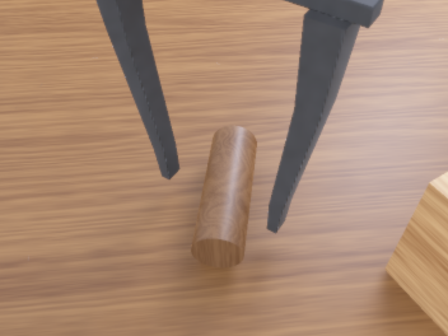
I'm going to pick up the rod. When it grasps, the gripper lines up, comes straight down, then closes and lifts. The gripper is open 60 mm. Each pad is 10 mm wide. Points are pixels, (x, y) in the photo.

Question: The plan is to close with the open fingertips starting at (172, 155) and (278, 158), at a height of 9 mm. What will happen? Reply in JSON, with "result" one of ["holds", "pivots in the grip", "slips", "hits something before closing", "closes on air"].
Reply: {"result": "holds"}
